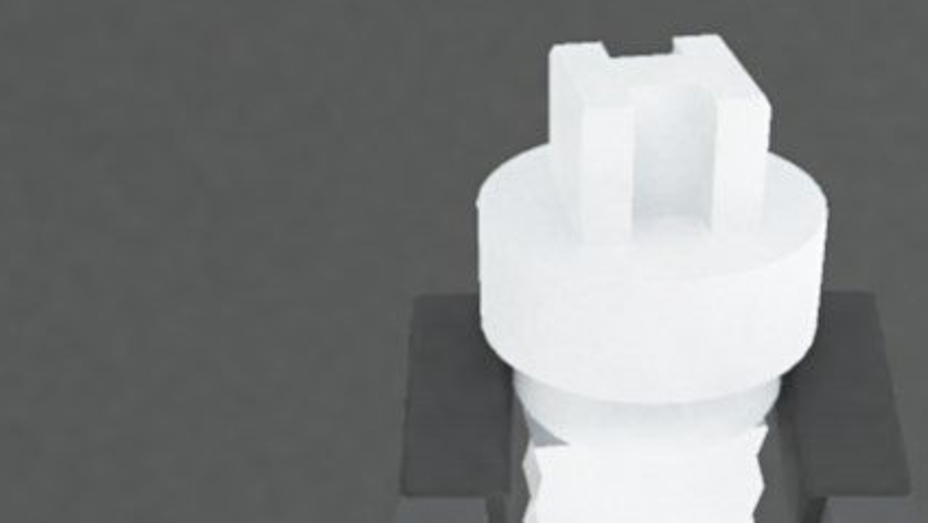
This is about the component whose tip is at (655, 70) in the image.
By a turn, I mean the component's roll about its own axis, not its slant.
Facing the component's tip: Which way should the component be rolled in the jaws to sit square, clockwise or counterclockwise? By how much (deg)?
9 deg clockwise

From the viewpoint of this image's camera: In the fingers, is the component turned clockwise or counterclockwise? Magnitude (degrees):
9 deg counterclockwise
